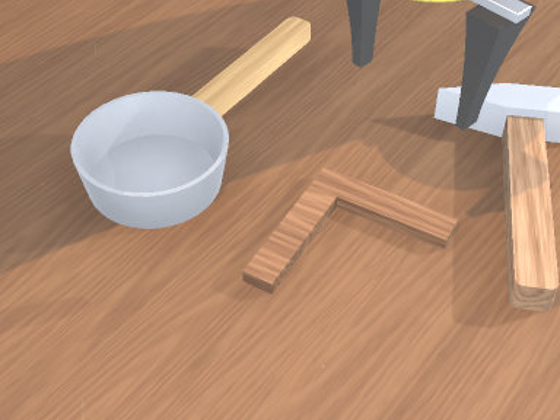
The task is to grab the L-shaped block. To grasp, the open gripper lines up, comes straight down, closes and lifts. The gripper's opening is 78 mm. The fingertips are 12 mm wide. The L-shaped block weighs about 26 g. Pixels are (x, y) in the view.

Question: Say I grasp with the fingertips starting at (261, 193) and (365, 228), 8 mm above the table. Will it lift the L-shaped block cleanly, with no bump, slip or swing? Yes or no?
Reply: Yes
